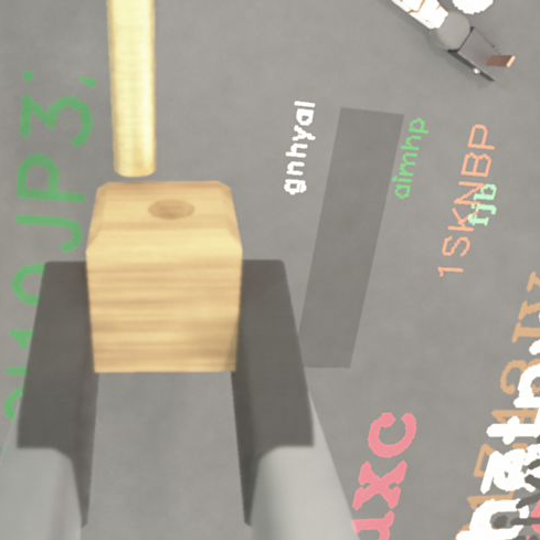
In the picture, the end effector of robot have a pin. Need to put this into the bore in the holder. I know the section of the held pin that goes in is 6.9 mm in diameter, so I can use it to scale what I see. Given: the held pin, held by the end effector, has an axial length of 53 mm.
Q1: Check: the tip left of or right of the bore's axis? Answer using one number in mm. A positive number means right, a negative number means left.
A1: -5.6
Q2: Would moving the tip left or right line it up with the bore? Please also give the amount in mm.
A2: Right, 5.6 mm
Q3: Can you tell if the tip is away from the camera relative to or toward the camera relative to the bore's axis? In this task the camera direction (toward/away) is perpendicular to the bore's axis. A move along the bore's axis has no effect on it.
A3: Away
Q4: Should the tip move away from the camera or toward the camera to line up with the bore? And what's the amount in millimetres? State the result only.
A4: Toward, 11.0 mm
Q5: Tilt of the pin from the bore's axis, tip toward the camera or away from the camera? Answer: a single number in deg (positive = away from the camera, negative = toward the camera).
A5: 0
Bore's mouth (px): (171, 209)
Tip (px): (135, 168)
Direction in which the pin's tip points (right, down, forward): [0.01, 0.84, 0.54]
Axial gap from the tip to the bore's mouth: 2.3 mm
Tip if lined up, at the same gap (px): (171, 195)
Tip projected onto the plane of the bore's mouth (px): (135, 181)
